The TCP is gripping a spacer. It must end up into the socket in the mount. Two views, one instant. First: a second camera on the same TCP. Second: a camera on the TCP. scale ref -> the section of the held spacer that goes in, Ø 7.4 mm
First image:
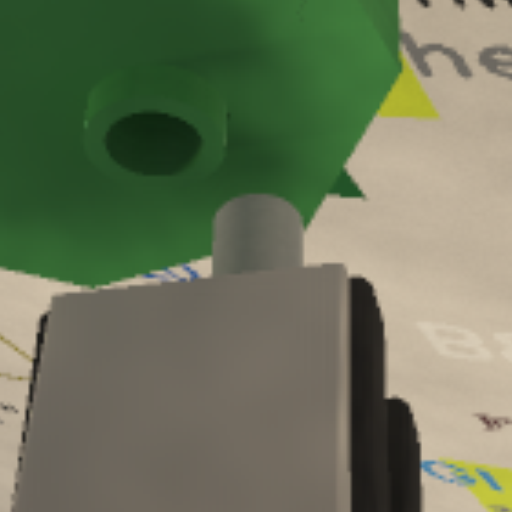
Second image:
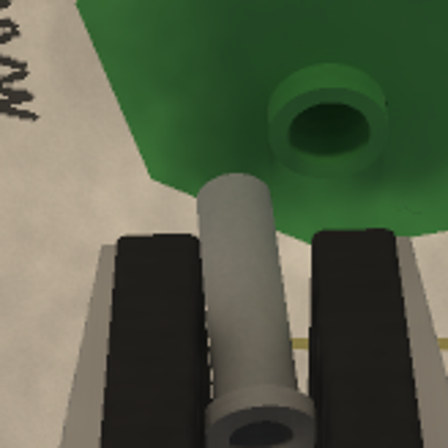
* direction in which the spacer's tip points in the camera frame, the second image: [-0.10, -0.77, 0.63]
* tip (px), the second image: (233, 200)
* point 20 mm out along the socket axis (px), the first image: (133, 353)
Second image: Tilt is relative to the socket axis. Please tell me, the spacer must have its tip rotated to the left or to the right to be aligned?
To the right.
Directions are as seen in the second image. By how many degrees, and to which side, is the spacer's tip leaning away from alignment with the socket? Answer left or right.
4 degrees, left
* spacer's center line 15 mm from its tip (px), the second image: (247, 320)
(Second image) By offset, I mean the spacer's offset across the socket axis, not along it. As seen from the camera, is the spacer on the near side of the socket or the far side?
far
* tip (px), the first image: (258, 224)
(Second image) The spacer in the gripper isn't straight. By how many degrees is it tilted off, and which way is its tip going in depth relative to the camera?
2°, tip toward the camera
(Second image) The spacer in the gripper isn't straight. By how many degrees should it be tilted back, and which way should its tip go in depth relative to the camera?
2°, tip away from the camera
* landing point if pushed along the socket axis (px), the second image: (233, 186)
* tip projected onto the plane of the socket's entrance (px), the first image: (259, 206)
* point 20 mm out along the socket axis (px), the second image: (343, 293)
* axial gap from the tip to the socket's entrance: 1.9 mm
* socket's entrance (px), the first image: (154, 144)
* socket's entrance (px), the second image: (328, 134)
